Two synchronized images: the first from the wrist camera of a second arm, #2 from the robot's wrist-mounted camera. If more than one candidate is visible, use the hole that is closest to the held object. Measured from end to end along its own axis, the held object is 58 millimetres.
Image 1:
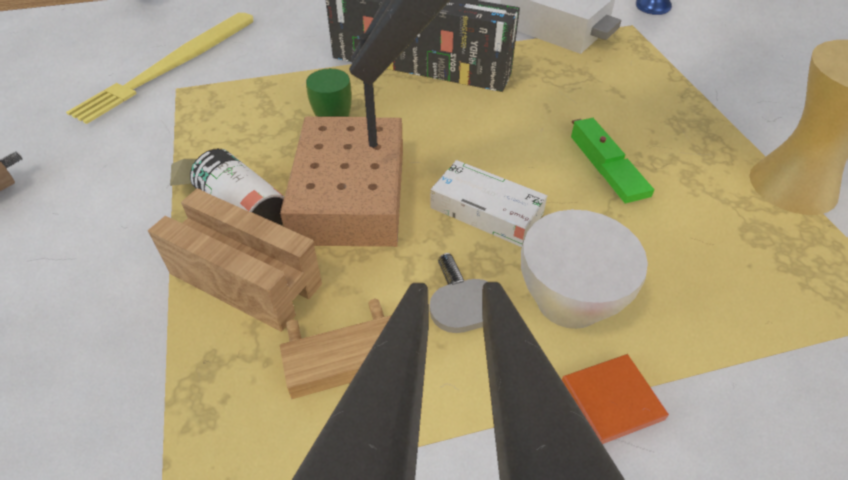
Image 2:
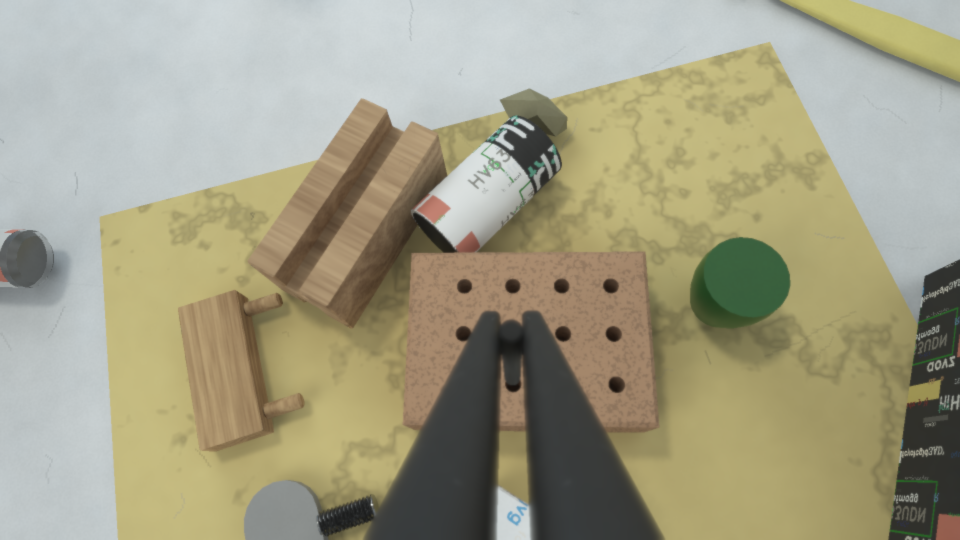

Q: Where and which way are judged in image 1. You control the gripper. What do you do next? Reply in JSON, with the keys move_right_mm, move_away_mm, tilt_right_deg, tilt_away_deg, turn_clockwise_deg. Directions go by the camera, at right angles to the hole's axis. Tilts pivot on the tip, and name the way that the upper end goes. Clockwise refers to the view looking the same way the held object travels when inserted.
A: {"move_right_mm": 0.0, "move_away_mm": 0.2, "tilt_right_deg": 0, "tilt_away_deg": 0, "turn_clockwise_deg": 0}
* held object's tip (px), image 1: (373, 145)
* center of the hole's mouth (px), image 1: (374, 166)
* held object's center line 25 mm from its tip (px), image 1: (369, 102)
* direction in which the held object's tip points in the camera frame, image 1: [0.00, 0.67, 0.75]
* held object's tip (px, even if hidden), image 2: (512, 377)
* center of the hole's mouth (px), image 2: (513, 383)
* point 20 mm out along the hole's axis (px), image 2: (512, 373)
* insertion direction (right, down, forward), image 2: [0.06, 0.32, 0.94]
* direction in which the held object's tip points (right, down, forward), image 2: [0.06, 0.32, 0.94]
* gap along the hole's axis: 1.34 cm
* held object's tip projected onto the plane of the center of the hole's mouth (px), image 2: (512, 384)
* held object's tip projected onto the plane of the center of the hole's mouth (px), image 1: (374, 166)
